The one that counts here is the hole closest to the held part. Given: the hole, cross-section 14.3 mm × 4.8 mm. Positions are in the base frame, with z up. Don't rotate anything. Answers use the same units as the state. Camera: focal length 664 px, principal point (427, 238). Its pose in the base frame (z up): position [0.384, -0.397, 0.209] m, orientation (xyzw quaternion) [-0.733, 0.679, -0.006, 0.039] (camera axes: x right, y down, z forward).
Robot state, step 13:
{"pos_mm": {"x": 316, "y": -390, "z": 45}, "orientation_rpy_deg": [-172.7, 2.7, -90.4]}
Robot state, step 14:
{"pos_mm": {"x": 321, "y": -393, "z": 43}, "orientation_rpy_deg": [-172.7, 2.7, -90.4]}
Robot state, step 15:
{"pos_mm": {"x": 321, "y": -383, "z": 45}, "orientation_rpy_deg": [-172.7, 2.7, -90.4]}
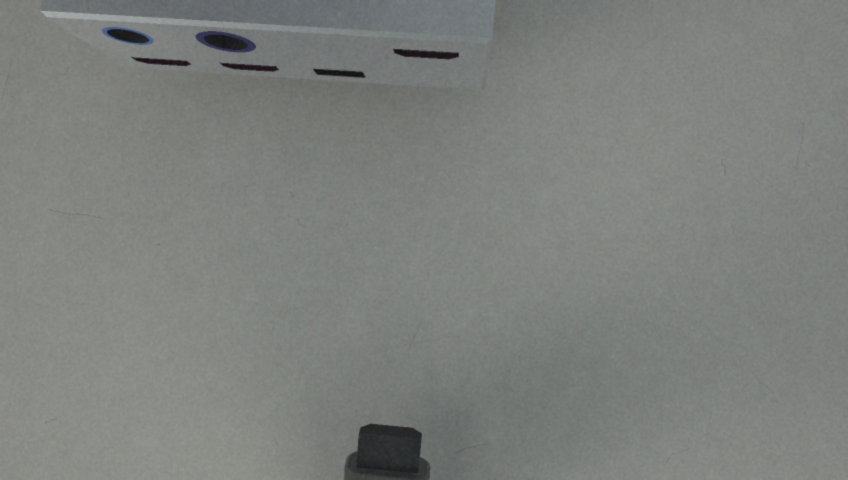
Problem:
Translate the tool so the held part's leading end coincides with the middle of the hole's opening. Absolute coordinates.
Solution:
{"x": 405, "y": -385, "z": 53}
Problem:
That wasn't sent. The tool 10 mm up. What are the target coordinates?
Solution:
{"x": 321, "y": -383, "z": 55}
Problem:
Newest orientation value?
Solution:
[-172.7, 2.7, -90.4]
